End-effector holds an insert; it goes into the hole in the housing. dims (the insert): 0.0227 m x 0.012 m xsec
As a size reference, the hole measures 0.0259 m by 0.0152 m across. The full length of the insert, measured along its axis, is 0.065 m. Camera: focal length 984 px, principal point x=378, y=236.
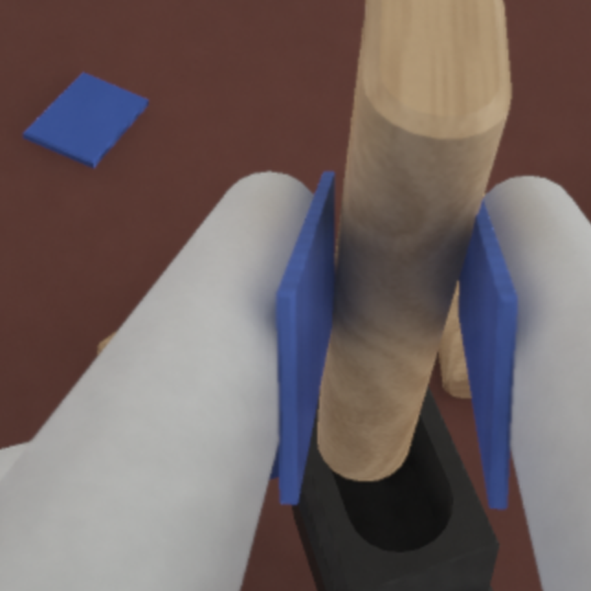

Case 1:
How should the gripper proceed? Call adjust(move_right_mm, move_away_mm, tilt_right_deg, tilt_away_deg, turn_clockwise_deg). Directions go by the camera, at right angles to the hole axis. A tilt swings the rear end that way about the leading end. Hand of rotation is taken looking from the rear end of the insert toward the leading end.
adjust(2.9, -2.0, -6, 0, -21)
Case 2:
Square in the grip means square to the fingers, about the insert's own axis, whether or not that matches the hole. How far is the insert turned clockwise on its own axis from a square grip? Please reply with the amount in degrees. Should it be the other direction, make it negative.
0
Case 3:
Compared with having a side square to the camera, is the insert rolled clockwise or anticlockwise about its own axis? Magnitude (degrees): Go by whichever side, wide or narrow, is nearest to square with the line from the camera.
8 deg anticlockwise
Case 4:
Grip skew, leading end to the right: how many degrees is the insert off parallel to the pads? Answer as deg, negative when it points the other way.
-6
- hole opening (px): x=386, y=466
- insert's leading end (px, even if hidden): x=363, y=405
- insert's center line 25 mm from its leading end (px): x=385, y=299
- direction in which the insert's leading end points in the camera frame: [-0.11, 0.61, 0.78]
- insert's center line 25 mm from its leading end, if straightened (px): x=360, y=298
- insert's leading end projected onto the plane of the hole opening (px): x=365, y=453
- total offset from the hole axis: 3.5 mm
